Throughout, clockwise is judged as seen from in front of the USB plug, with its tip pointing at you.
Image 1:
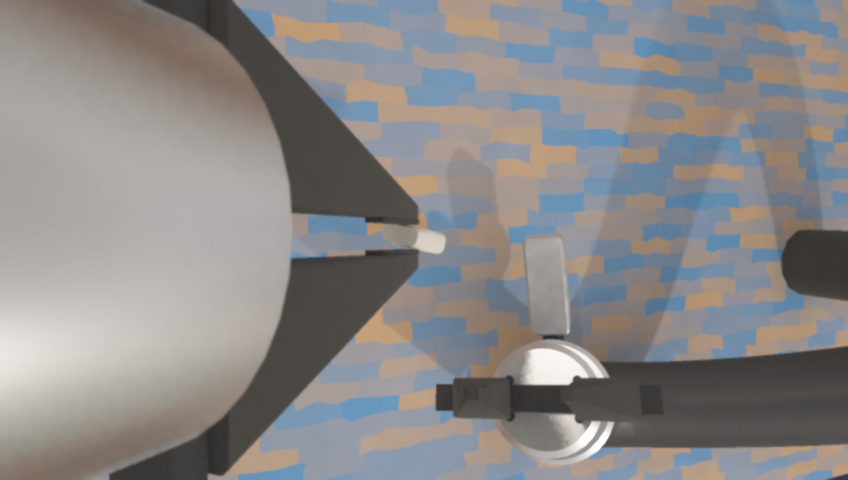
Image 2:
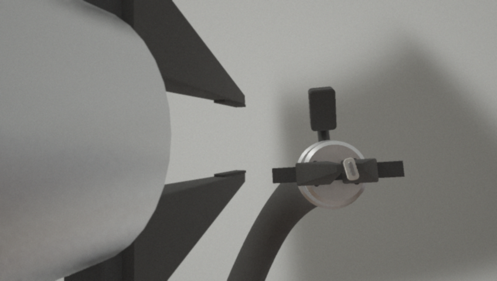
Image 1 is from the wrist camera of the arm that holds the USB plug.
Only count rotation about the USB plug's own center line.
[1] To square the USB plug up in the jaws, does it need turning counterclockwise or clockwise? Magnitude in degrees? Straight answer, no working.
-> Clockwise, 11°
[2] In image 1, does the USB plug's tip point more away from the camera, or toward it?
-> Away
